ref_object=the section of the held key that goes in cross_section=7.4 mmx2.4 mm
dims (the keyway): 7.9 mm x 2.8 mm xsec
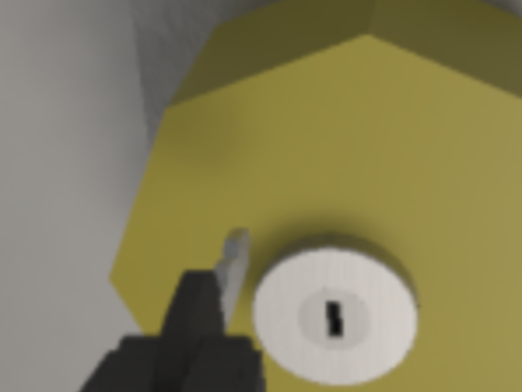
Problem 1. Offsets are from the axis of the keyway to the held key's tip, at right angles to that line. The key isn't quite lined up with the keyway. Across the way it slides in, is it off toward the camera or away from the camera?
toward
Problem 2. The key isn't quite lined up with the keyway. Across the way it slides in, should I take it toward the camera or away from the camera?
away
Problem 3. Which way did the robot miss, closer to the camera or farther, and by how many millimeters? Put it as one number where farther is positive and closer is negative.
-17.9 mm
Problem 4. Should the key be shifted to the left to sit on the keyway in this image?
No
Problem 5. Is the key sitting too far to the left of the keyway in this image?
Yes
